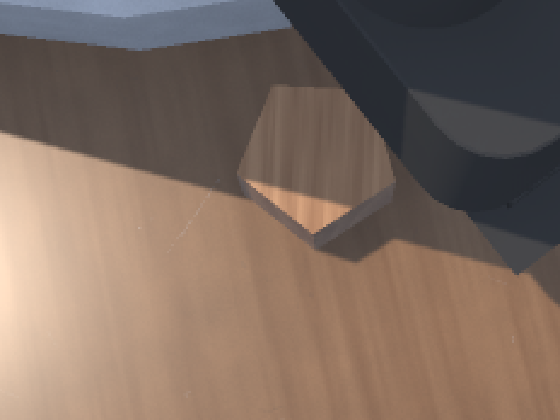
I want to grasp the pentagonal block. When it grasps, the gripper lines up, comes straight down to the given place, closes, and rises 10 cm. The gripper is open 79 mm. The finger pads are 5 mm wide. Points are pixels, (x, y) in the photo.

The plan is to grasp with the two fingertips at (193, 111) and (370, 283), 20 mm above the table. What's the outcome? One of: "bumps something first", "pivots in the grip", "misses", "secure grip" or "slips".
secure grip
